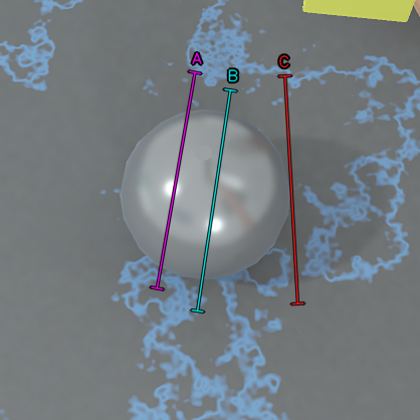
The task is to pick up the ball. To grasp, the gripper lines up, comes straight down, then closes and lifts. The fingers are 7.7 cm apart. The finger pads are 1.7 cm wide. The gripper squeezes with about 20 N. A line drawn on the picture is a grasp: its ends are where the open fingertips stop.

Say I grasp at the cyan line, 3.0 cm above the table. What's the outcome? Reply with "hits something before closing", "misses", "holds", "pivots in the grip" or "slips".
holds
